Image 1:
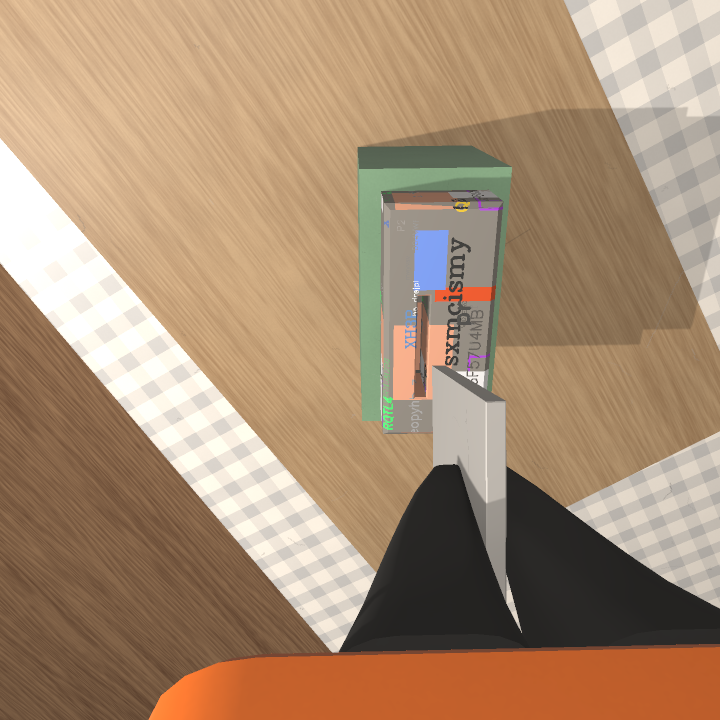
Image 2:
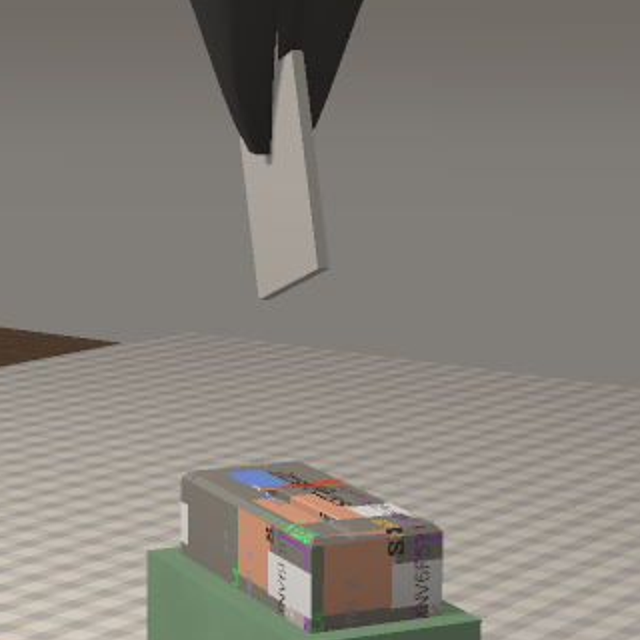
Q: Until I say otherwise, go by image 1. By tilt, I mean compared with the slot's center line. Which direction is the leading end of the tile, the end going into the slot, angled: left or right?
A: left
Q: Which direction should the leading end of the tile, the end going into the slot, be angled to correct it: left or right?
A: right
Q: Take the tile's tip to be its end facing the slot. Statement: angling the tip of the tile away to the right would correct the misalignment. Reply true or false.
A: true
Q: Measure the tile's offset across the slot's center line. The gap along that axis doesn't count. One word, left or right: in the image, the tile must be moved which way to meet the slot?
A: right
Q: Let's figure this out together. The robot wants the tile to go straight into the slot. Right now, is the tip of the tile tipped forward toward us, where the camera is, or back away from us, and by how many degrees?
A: Back away from us, 19 degrees.
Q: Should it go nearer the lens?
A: No
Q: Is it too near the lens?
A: Yes
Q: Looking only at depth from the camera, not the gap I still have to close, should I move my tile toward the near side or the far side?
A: Toward the far side.
